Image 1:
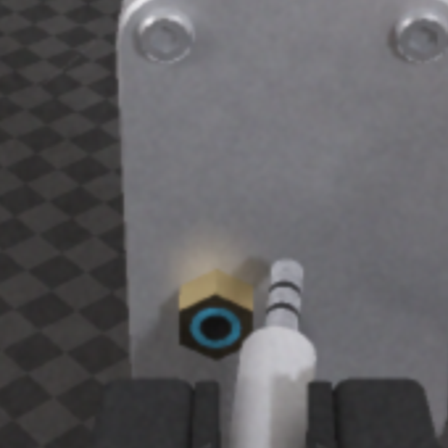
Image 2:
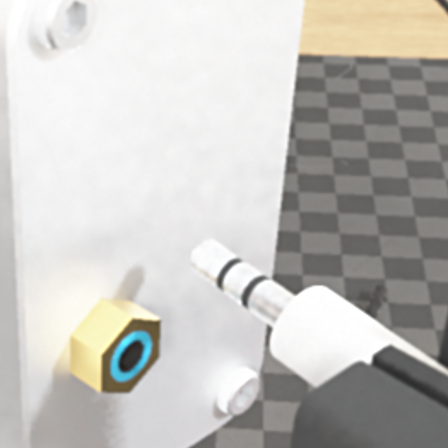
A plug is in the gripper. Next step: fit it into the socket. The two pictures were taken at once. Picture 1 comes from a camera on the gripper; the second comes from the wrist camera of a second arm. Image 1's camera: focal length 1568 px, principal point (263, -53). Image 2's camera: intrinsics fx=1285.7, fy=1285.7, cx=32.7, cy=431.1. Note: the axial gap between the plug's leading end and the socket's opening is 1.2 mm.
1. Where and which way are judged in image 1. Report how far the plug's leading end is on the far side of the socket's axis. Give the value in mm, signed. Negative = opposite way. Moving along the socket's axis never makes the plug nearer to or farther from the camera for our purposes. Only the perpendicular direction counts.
-9.4

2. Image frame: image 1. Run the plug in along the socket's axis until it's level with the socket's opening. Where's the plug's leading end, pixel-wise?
(287, 261)

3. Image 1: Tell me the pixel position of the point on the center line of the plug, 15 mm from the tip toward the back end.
(277, 362)

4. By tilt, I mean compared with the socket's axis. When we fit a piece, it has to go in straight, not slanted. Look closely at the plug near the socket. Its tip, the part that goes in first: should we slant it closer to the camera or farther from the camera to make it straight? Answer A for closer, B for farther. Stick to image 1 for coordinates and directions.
B

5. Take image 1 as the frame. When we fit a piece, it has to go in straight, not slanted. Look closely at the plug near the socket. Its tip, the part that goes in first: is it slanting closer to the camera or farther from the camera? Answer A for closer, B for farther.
A

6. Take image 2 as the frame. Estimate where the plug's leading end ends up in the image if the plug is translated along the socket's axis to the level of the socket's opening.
(191, 248)

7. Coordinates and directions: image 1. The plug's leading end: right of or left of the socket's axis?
Right

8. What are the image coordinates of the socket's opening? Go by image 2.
(131, 356)

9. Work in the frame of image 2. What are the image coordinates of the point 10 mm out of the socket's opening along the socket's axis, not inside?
(202, 402)

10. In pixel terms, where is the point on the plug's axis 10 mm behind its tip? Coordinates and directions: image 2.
(271, 302)

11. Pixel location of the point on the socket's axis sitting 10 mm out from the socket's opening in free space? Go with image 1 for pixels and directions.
(213, 387)

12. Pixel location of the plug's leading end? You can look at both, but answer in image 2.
(200, 253)

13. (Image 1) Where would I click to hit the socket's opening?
(215, 327)

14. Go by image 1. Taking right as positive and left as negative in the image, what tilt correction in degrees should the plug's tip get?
-5°

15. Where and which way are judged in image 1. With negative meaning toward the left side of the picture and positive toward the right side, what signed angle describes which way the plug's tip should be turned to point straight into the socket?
-5°

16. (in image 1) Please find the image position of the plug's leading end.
(287, 268)
